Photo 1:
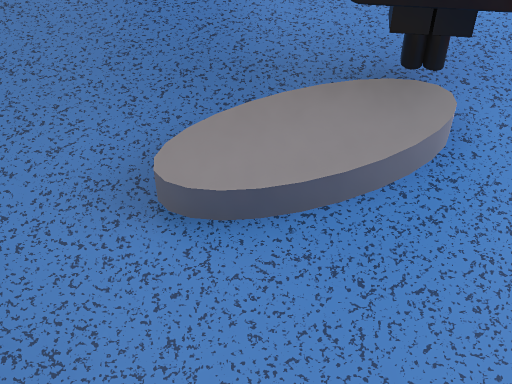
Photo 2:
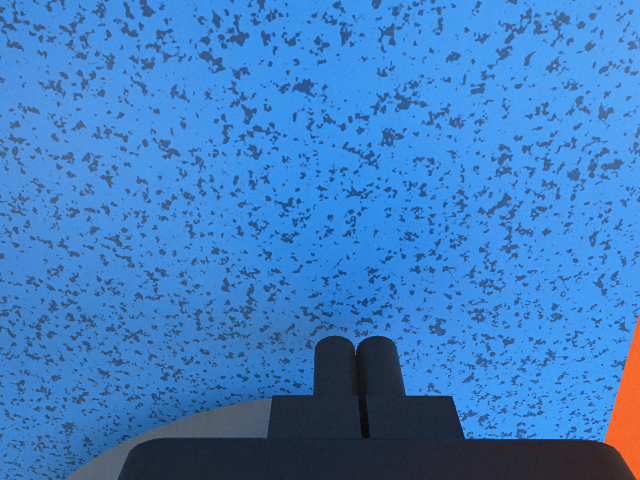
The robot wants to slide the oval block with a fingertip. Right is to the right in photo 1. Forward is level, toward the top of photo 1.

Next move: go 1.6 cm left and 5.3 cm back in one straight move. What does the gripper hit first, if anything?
The oval block
